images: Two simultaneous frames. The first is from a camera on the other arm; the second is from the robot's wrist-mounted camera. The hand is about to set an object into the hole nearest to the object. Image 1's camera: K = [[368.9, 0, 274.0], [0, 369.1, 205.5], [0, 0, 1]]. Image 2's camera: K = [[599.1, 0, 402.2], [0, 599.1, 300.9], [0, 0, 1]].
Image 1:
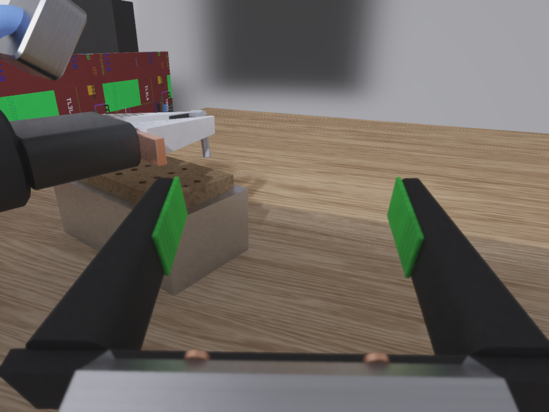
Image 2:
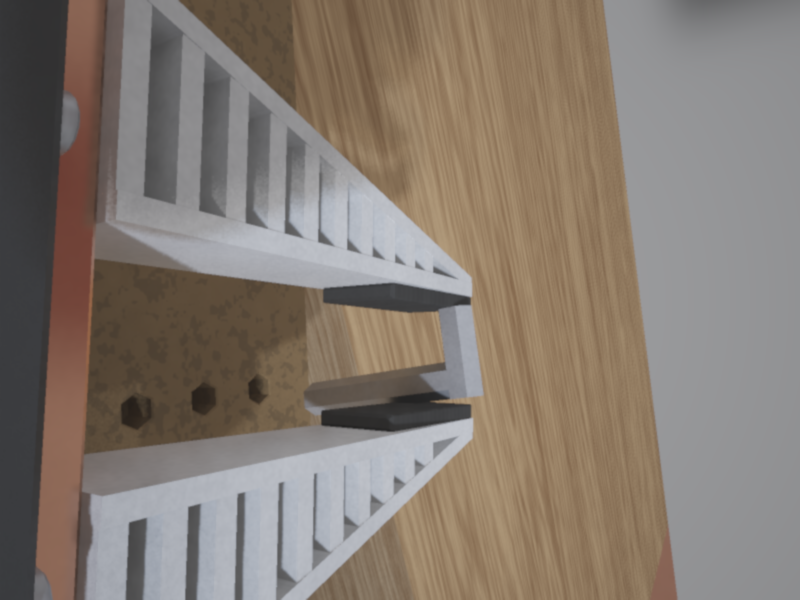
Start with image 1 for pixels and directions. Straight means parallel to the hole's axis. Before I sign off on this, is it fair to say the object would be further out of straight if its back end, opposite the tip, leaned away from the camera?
Yes

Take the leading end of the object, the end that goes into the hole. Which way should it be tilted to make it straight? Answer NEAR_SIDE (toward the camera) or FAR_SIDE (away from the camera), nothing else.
FAR_SIDE

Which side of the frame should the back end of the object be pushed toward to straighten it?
Right

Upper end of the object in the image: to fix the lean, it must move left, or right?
right

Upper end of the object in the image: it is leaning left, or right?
left

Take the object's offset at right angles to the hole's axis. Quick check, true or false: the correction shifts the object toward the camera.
False

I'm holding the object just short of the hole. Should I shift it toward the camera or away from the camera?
I should shift it away from the camera.

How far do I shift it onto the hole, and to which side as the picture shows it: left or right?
1.4 mm to the right

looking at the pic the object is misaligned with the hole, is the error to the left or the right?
to the left

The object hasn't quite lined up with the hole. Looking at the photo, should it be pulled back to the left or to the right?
It should be pulled back to the right.
